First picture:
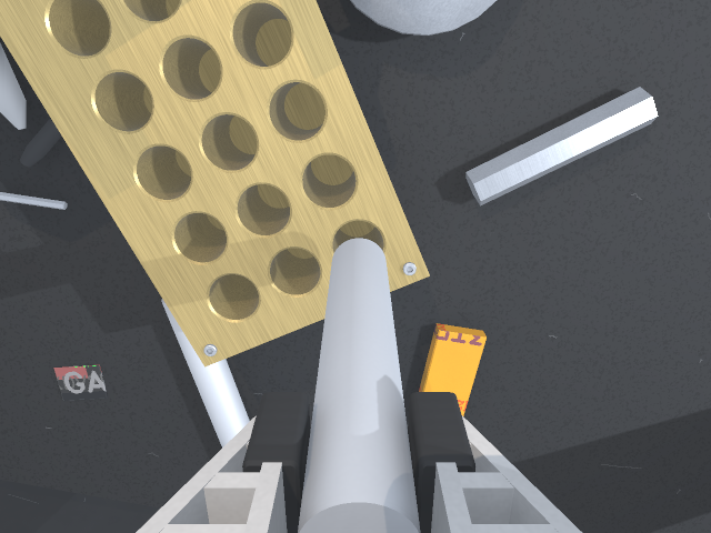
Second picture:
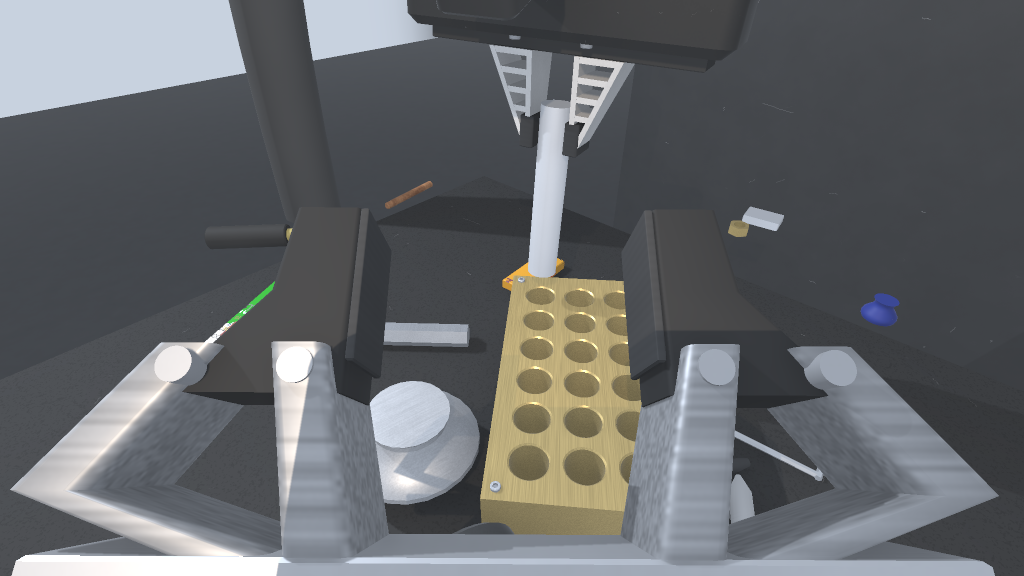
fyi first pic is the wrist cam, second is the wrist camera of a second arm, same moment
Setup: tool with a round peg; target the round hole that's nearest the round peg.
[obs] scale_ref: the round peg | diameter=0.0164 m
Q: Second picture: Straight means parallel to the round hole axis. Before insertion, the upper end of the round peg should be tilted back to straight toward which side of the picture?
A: Left
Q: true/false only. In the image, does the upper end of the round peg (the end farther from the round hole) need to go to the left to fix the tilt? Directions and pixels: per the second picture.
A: true
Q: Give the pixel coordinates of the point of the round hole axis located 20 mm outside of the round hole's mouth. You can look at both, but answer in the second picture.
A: [541, 268]
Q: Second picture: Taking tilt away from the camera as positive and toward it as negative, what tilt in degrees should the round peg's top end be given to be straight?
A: -3°
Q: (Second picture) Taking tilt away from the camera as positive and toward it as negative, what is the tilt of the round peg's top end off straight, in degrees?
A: +3°
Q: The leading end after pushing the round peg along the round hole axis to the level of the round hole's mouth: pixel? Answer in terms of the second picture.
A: [540, 295]
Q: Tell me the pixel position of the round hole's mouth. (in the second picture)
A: [540, 295]
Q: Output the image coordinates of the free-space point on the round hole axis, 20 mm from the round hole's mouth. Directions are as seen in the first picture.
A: [359, 266]
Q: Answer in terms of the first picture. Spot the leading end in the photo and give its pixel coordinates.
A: [359, 263]
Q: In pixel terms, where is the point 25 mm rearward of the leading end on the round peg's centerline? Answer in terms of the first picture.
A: [359, 301]
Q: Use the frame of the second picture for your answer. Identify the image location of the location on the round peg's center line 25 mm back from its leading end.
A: [545, 232]
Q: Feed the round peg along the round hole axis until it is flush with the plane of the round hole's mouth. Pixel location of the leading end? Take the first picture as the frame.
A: [357, 244]
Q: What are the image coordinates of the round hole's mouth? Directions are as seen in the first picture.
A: [358, 246]
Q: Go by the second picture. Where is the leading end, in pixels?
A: [541, 270]
